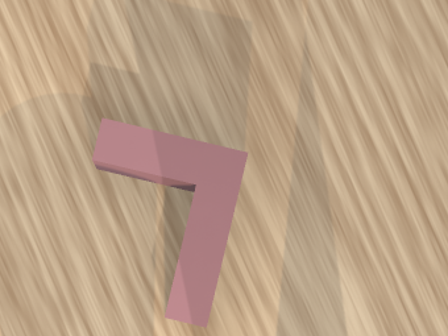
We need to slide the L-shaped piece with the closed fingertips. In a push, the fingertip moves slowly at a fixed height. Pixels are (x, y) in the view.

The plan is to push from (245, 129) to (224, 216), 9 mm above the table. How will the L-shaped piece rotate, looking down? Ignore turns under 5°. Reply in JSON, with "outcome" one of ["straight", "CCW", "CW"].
{"outcome": "CW"}

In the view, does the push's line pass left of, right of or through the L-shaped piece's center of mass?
Right of it

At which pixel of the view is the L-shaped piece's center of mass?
(184, 207)

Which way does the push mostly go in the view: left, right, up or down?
down
